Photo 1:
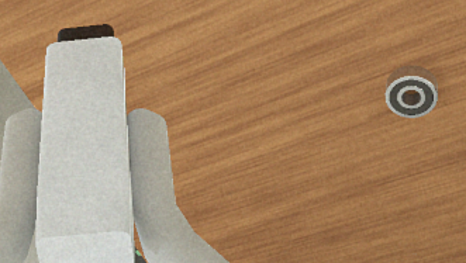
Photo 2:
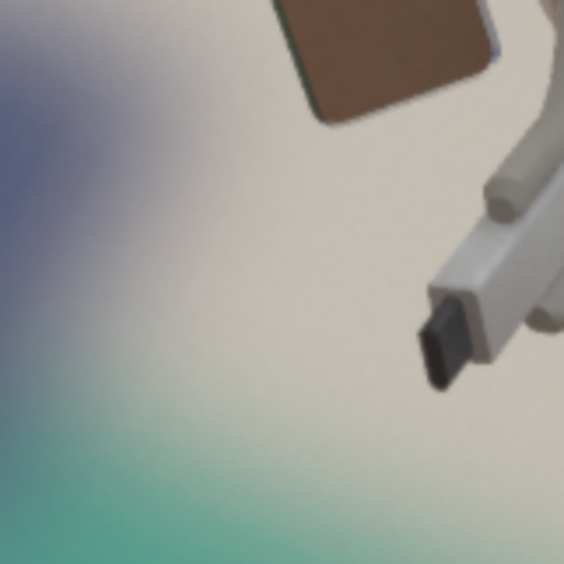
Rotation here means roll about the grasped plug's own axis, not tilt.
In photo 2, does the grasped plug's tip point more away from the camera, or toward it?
Toward
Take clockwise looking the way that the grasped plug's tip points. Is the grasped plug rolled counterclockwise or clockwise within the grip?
Counterclockwise
